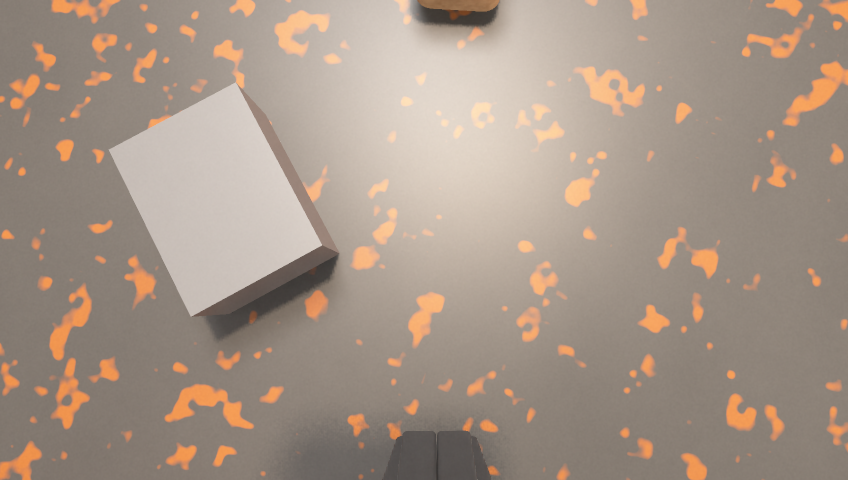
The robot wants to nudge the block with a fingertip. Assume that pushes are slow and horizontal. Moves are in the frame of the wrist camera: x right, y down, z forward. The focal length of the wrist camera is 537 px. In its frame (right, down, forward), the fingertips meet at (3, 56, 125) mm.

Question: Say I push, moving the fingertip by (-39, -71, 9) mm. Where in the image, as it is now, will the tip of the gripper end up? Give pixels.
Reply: (278, 177)

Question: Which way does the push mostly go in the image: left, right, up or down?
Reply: up

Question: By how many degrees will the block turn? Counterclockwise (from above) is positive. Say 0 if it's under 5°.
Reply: 46
